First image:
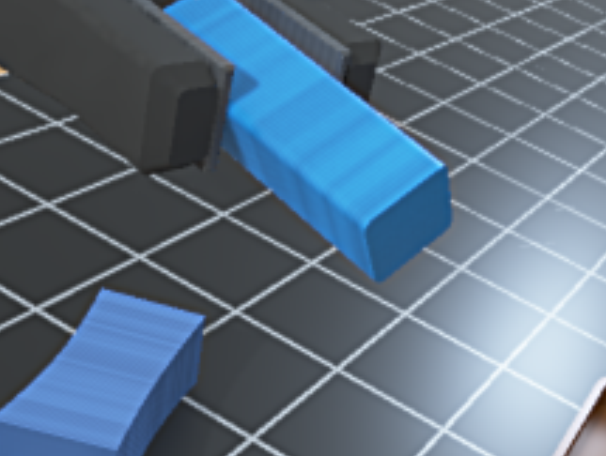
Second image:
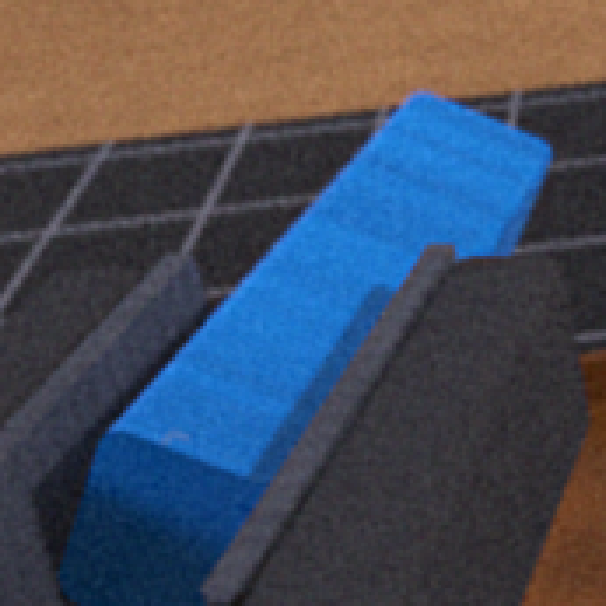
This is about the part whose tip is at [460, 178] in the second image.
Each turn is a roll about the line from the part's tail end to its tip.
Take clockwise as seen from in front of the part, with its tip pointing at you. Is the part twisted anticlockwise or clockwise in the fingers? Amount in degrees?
Anticlockwise, 28 degrees
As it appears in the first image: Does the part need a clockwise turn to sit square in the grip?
Yes
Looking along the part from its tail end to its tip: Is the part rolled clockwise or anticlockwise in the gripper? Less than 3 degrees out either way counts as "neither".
Clockwise
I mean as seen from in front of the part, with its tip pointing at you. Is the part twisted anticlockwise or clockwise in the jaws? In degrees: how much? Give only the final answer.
Anticlockwise, 28 degrees
